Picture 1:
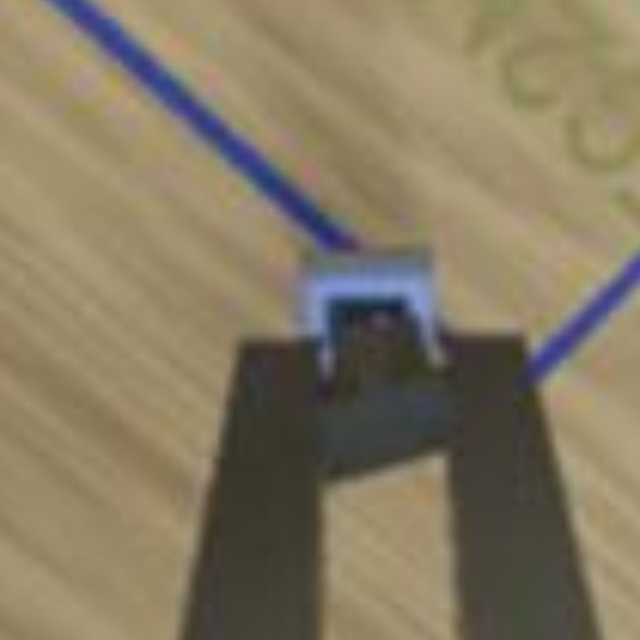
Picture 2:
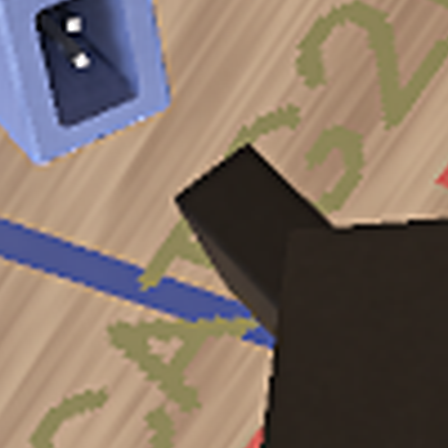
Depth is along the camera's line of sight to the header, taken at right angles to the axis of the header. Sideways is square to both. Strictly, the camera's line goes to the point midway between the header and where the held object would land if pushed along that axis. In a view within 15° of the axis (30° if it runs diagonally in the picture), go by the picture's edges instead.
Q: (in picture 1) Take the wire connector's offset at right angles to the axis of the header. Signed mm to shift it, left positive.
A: 1 mm

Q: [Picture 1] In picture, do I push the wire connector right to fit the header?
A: No

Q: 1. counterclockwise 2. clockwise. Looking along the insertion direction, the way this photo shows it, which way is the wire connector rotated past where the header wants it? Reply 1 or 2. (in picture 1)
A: 1

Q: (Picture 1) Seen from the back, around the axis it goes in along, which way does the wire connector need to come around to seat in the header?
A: Clockwise

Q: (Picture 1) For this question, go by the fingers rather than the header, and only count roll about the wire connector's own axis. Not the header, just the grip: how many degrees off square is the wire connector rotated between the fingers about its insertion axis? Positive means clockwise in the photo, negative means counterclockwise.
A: -15°
